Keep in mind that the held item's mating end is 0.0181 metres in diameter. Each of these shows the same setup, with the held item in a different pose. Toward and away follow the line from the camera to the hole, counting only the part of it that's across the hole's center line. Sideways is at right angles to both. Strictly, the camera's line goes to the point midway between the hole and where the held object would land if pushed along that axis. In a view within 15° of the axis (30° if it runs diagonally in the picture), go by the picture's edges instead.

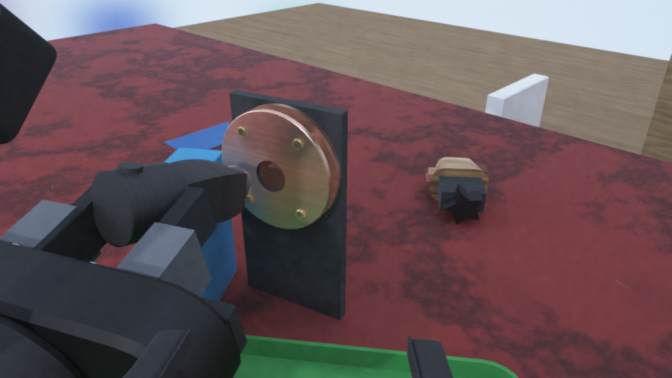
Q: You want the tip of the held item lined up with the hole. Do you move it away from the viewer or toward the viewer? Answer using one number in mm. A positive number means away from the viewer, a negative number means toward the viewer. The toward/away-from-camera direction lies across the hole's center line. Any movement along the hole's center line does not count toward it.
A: 3.9
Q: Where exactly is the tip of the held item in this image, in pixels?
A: (245, 181)
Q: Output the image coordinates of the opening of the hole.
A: (270, 176)
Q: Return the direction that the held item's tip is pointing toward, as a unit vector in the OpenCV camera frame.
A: [0.60, -0.16, 0.78]

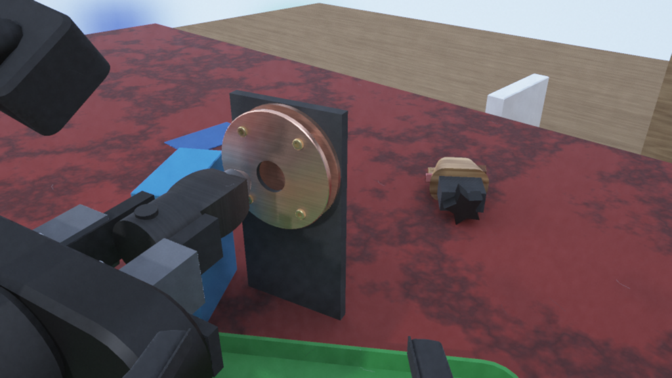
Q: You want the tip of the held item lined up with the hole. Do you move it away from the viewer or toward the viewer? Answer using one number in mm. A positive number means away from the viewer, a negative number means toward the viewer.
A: -7.6
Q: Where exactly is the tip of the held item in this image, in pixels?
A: (243, 179)
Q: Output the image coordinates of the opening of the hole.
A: (270, 176)
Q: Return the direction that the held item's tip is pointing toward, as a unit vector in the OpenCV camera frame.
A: [0.49, -0.44, 0.75]

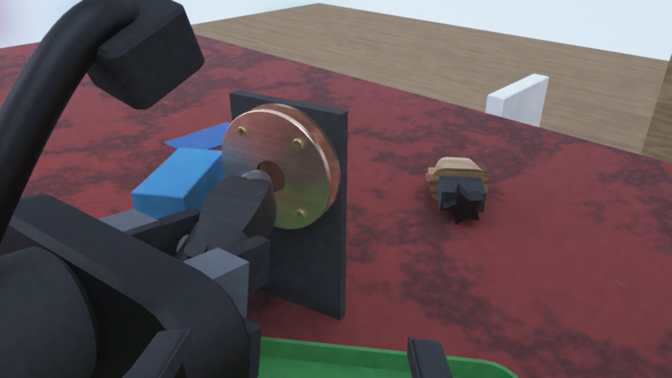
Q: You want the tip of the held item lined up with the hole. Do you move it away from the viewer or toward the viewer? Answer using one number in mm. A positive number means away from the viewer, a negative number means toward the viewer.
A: -0.3
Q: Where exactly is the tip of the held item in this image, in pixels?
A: (261, 177)
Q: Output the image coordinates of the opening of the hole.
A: (270, 176)
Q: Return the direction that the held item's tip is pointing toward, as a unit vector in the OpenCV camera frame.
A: [0.29, -0.68, 0.67]

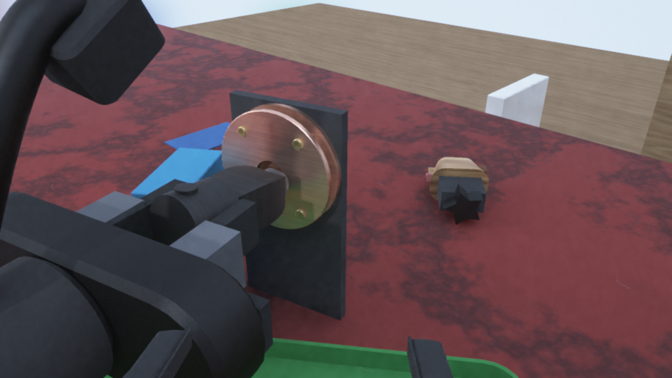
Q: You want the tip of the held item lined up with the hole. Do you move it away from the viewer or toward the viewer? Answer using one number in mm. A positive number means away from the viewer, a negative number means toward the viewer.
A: 5.1
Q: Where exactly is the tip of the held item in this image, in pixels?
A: (281, 181)
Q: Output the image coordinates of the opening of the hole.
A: (270, 176)
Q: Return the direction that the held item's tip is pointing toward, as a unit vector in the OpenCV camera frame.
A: [0.55, -0.29, 0.78]

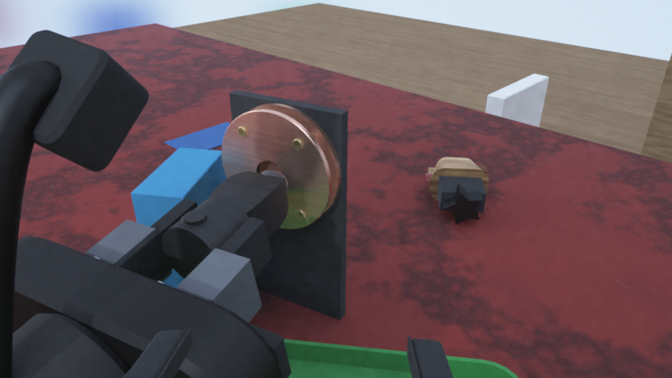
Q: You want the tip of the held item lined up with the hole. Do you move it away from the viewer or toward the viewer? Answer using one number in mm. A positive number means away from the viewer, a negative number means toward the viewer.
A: 4.1
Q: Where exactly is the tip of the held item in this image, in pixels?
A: (279, 180)
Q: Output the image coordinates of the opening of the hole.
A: (270, 176)
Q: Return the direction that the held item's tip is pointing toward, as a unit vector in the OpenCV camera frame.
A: [0.45, -0.48, 0.75]

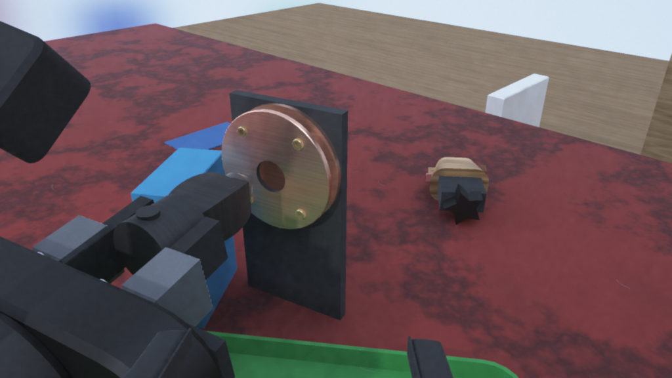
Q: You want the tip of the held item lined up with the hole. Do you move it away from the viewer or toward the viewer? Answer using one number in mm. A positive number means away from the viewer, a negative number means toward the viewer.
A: -5.8
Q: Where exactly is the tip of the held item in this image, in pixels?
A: (244, 183)
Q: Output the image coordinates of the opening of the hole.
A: (270, 176)
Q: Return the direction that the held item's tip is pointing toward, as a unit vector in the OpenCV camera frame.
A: [0.47, -0.42, 0.77]

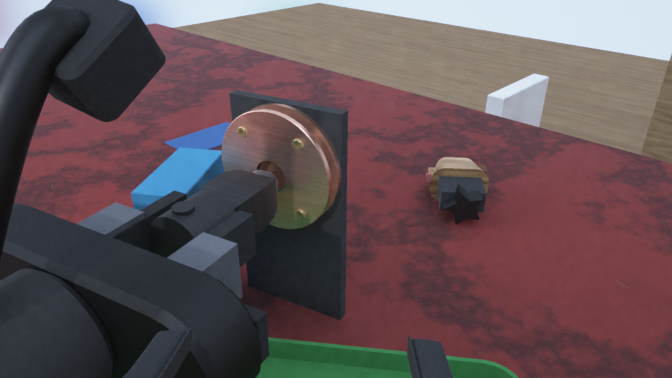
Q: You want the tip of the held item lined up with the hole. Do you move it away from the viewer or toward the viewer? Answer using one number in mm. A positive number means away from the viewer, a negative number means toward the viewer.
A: -1.6
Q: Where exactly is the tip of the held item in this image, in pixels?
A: (270, 180)
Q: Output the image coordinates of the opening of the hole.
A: (270, 176)
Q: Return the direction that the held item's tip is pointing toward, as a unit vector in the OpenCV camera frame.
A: [0.47, -0.42, 0.77]

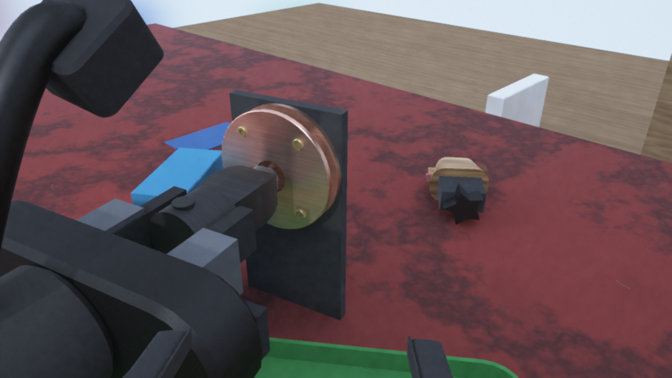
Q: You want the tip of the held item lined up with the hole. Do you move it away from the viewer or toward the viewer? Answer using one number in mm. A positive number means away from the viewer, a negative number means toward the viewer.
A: 0.0
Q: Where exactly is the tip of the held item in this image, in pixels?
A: (270, 176)
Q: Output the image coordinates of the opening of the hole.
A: (270, 176)
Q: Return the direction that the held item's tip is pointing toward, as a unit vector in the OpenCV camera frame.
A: [0.47, -0.42, 0.77]
